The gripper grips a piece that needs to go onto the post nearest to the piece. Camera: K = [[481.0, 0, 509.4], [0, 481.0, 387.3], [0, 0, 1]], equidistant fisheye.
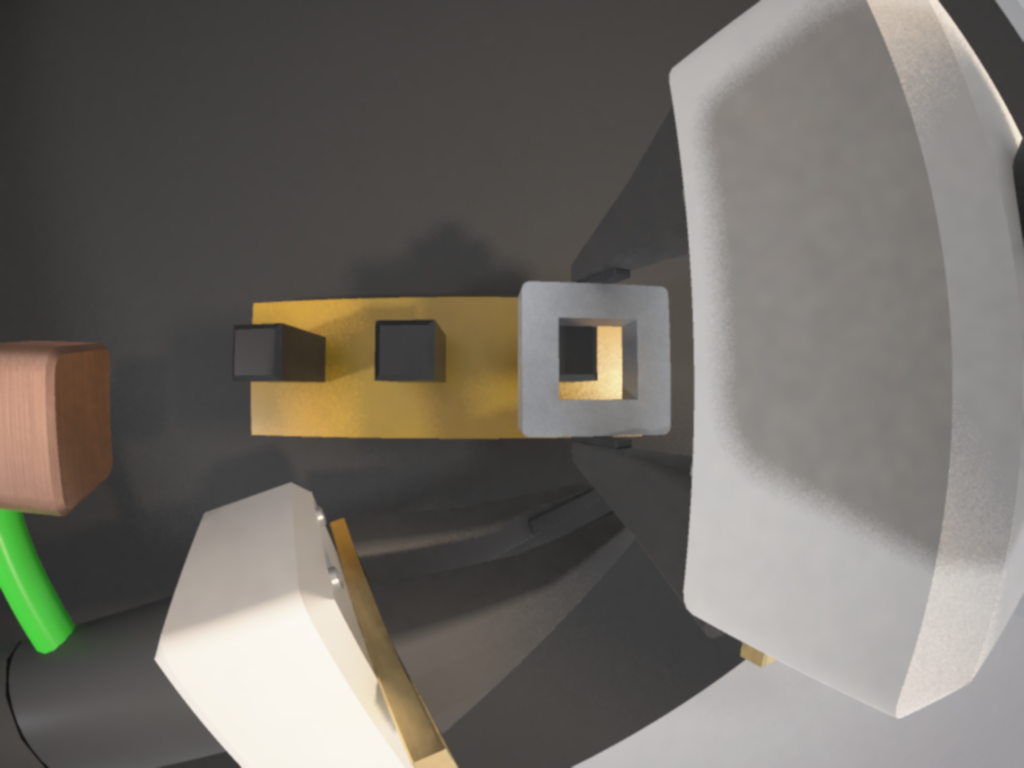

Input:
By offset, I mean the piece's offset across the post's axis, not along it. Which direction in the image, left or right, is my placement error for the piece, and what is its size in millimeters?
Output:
Right, 1.6 mm

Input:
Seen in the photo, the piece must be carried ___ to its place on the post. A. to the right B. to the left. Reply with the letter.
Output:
B

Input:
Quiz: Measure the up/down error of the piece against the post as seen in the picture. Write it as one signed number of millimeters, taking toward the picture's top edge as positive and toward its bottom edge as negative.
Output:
-4.9 mm

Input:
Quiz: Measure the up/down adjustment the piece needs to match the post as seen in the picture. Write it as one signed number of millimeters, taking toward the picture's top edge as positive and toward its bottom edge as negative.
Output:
+4.9 mm

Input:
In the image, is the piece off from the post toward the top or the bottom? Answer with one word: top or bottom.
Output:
bottom
